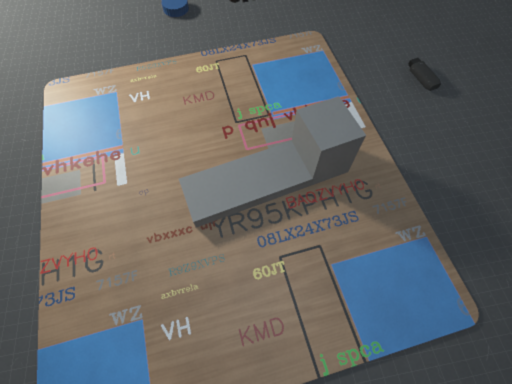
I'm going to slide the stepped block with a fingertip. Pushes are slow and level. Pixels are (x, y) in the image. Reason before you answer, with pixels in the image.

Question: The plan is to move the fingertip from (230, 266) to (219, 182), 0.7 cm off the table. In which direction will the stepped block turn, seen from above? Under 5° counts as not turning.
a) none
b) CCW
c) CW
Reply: Center of mass: (292, 158)
Looking along the push, its line passes 7.5 cm left of the center of mass.
Pushing on the left turns it clockwise.
Answer: c
